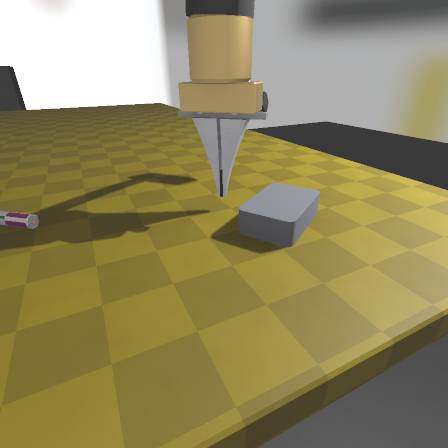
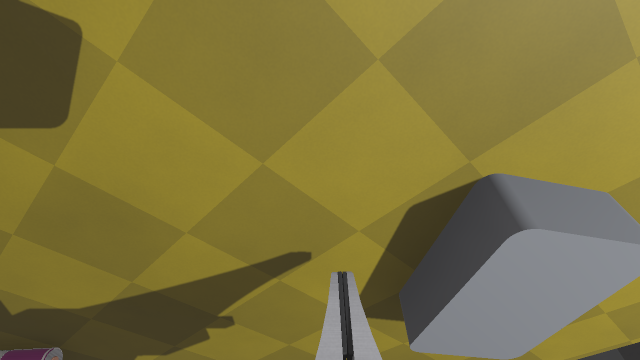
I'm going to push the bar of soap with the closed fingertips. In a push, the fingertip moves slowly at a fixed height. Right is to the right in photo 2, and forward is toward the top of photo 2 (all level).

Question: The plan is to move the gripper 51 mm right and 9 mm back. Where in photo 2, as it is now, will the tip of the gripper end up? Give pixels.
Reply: (470, 287)

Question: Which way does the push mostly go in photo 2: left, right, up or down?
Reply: right

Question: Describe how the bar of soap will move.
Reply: It slides along with almost no turn.

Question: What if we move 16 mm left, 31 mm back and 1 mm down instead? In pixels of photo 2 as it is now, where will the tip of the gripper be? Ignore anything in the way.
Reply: (302, 312)

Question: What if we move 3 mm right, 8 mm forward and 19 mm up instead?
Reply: (356, 312)
